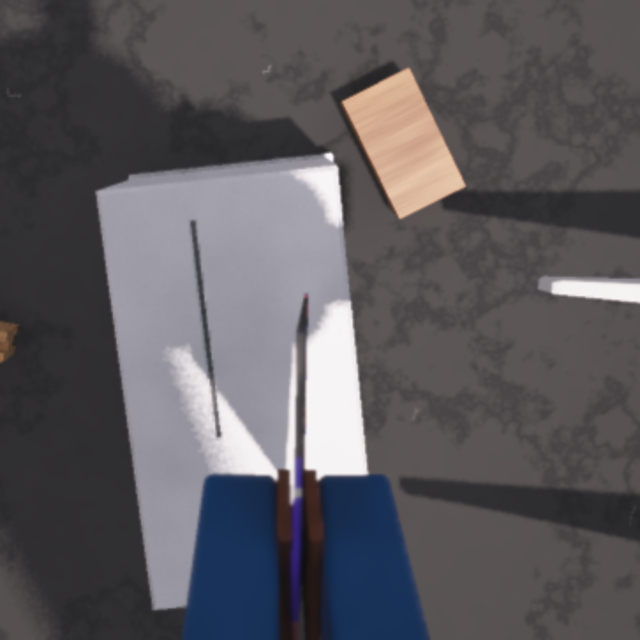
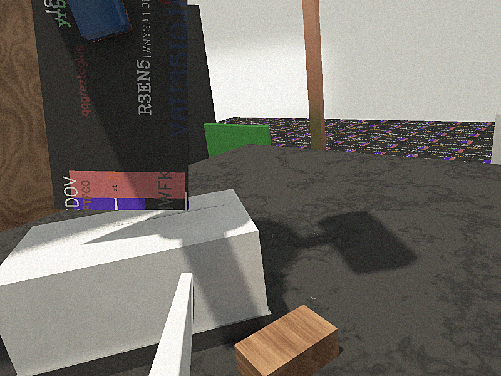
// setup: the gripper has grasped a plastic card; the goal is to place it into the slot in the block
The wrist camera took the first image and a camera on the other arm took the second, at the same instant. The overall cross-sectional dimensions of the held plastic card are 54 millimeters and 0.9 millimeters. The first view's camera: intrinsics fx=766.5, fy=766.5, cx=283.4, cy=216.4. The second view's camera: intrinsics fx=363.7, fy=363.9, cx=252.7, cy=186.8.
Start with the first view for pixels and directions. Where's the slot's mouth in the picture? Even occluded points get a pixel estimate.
(205, 331)
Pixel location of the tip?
(304, 413)
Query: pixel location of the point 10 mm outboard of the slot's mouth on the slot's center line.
(200, 343)
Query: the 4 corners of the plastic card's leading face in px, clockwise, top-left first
(304, 299), (308, 299), (304, 529), (300, 529)
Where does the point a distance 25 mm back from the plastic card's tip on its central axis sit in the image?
(303, 440)
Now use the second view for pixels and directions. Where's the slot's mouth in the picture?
(170, 214)
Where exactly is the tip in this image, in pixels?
(123, 209)
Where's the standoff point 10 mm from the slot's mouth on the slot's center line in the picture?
(166, 196)
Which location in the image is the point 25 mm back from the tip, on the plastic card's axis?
(119, 151)
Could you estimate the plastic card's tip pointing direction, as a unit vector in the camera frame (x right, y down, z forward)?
[-0.05, 0.96, 0.28]
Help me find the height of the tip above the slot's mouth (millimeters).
14.9
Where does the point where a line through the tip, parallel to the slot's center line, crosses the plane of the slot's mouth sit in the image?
(131, 241)
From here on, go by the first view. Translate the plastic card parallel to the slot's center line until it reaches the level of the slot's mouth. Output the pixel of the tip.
(303, 390)
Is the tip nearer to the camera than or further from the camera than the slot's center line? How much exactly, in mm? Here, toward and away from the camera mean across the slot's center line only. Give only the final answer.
11.1 mm further
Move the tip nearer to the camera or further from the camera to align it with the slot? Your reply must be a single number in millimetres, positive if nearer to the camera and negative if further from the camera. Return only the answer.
11.1
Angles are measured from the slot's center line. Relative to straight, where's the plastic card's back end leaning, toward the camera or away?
It's leaning toward the camera.
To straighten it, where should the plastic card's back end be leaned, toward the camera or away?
It should be leaned away from the camera.
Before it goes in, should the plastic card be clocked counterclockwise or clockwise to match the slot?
counterclockwise
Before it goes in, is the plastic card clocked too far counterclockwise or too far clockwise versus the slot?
clockwise
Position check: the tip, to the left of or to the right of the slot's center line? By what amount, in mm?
25.7 mm right
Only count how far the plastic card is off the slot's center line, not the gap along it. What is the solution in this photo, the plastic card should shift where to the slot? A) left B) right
A
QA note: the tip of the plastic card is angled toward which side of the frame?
Right
